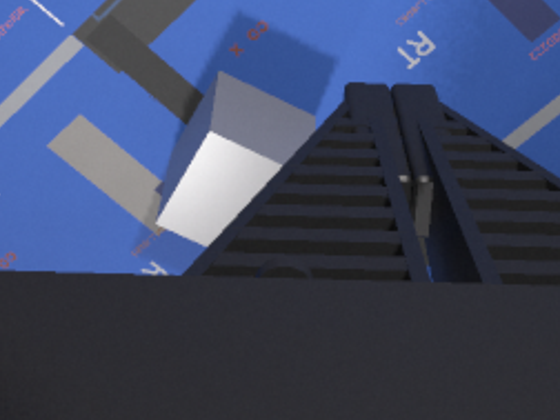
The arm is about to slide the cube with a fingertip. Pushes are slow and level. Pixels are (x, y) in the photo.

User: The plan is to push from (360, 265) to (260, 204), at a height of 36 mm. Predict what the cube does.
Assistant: It slides along with almost no turn.
